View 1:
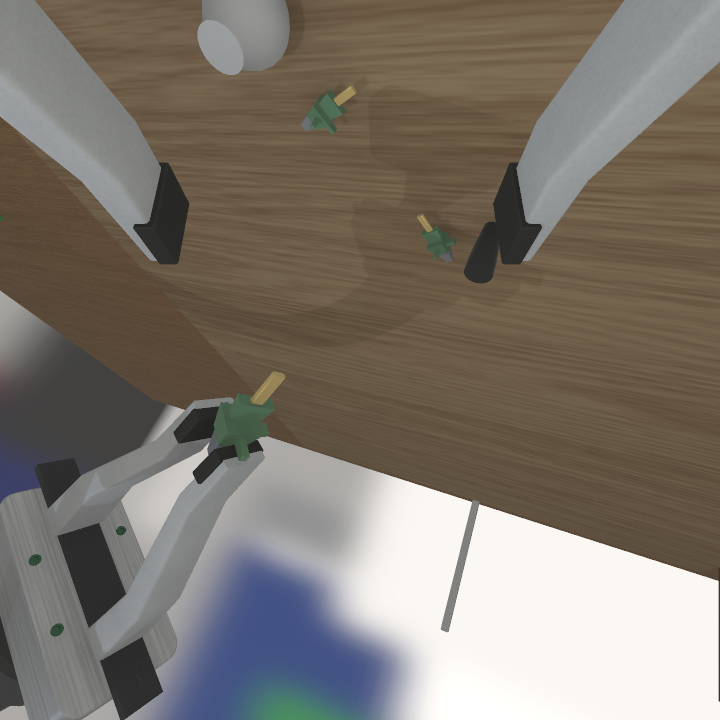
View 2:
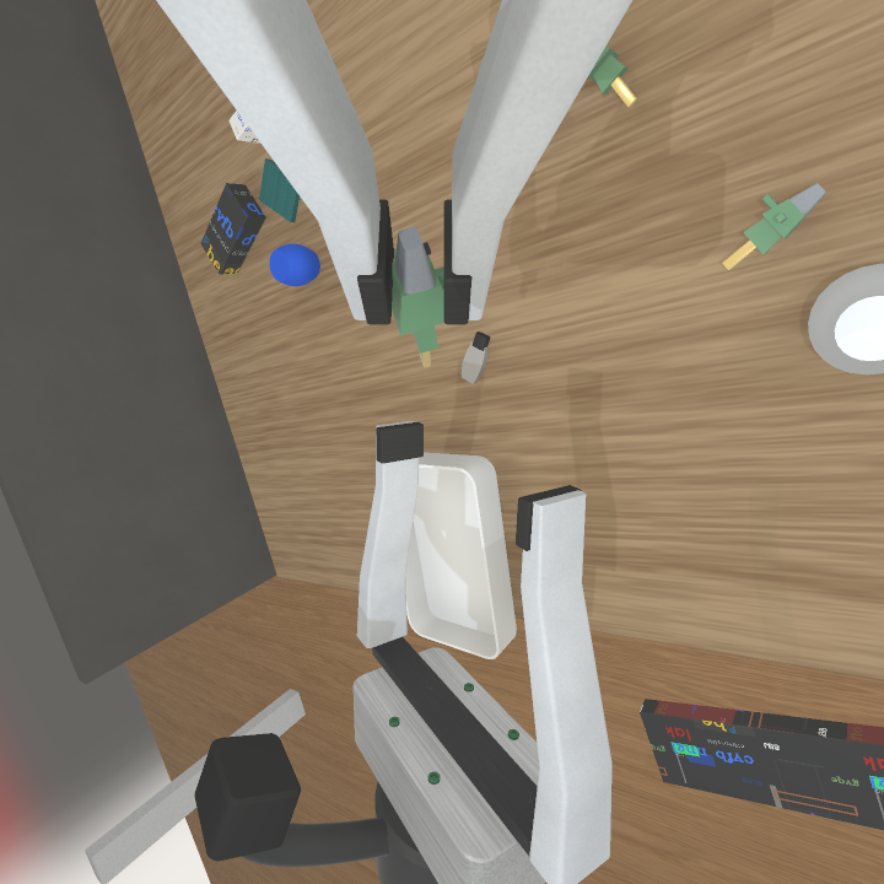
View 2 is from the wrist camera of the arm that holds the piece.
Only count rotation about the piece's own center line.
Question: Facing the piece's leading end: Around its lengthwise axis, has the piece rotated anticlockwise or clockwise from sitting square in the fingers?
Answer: Clockwise
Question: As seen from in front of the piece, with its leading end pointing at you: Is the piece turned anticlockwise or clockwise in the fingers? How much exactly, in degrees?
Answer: Clockwise, 18°
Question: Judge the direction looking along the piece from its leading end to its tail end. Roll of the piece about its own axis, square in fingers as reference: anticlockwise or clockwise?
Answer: Clockwise
